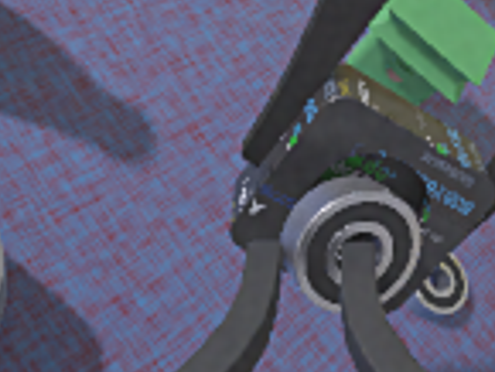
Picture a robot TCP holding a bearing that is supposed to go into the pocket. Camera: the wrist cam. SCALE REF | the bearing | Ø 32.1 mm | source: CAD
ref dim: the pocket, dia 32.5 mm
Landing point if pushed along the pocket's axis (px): (339, 208)
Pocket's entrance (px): (367, 208)
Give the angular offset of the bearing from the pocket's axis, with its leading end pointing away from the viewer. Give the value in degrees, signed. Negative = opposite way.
7
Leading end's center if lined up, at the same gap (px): (373, 237)
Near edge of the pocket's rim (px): (360, 155)
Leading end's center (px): (343, 237)
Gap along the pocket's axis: 13.1 mm
